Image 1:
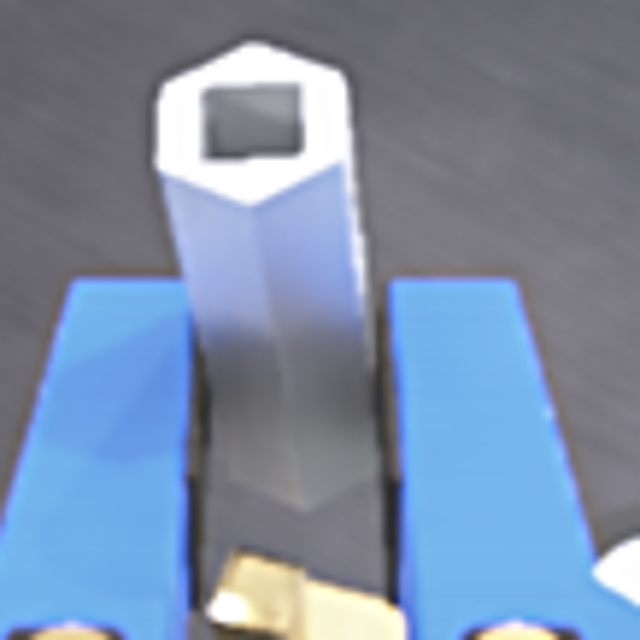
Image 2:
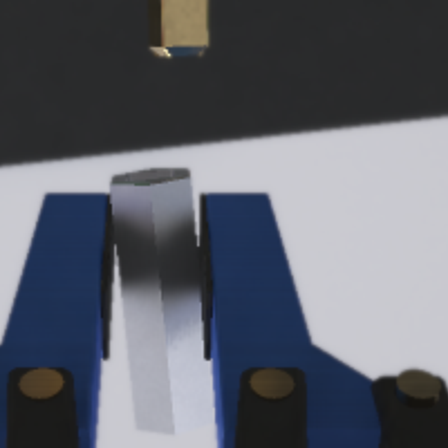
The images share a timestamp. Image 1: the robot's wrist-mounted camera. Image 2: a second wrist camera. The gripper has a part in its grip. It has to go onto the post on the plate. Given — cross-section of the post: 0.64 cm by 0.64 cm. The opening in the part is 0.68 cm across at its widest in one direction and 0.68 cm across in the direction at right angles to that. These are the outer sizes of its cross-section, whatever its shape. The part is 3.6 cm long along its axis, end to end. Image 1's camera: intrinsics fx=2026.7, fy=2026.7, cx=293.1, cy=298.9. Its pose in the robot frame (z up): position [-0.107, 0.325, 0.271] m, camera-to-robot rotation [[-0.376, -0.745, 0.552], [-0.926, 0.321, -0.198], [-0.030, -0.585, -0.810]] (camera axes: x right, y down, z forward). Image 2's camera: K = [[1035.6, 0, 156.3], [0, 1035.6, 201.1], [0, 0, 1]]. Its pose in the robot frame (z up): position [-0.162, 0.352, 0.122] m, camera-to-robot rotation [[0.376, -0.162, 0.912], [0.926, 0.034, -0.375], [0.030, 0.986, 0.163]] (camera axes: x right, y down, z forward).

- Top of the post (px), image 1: (257, 582)
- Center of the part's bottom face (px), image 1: (305, 440)
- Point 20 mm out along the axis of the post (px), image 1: (245, 452)
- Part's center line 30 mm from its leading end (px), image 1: (261, 181)
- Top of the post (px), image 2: (178, 55)
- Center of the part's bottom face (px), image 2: (150, 175)
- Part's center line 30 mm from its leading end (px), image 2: (170, 380)
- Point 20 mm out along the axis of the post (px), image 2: (182, 204)
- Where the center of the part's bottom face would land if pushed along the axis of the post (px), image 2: (146, 55)
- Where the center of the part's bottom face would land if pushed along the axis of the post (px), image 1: (310, 546)

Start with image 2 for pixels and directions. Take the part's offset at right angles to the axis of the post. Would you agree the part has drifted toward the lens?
No

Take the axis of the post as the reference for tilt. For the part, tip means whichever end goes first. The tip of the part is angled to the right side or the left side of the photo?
It is angled to the left side.

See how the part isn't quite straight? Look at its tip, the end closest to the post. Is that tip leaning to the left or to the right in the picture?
Left

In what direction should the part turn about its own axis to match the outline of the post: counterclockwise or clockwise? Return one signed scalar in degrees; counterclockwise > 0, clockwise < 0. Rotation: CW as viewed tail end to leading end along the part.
-18

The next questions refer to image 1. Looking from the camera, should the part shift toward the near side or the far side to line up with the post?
Near side
